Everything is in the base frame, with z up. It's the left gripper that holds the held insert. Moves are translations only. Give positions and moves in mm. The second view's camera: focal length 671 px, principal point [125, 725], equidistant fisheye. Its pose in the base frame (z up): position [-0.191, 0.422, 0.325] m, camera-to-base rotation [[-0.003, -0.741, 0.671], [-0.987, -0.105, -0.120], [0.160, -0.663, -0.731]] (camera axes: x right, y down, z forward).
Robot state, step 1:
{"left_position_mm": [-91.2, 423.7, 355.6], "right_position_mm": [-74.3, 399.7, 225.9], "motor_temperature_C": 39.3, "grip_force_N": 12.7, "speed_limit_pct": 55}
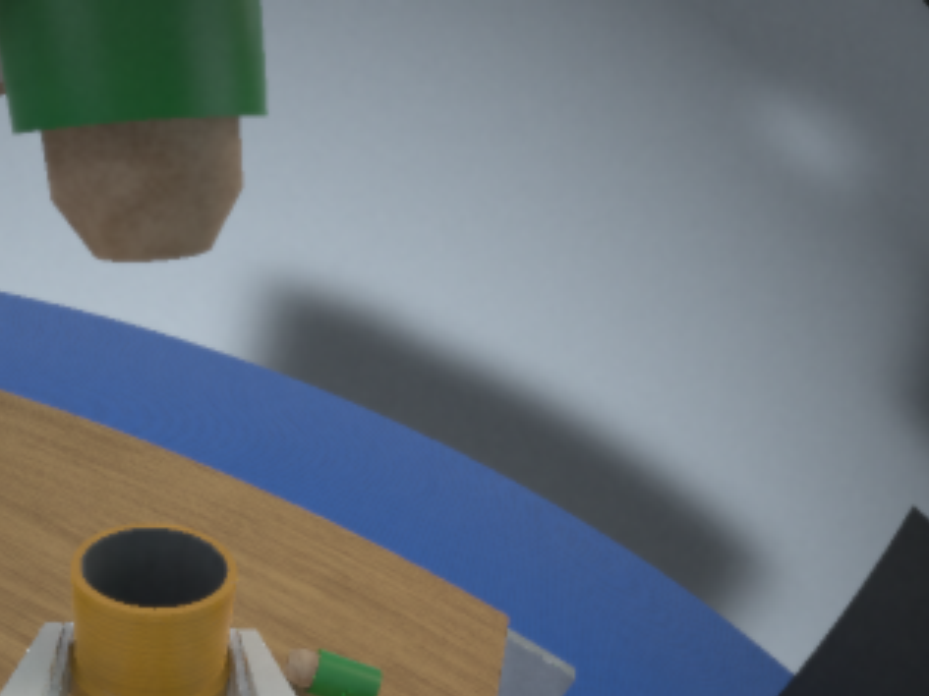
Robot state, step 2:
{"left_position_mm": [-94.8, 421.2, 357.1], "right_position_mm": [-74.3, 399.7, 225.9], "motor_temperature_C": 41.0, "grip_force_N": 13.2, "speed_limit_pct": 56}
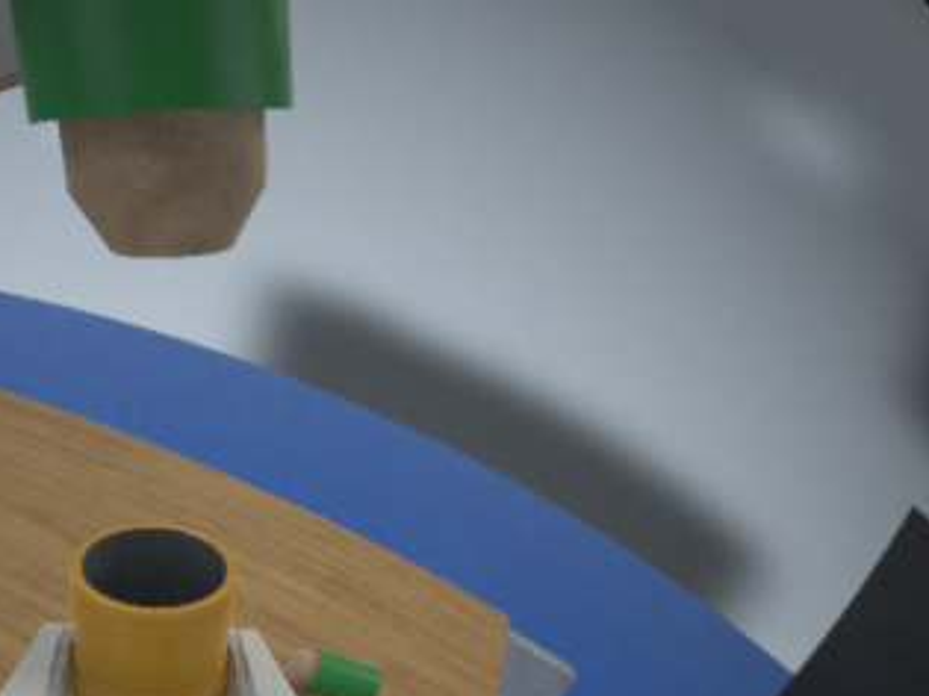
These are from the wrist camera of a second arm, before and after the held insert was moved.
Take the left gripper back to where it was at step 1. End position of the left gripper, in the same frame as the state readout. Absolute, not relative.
[-91.2, 423.7, 355.6]

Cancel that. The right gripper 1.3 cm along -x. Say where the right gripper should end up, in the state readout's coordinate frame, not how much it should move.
[-87.3, 399.7, 225.9]
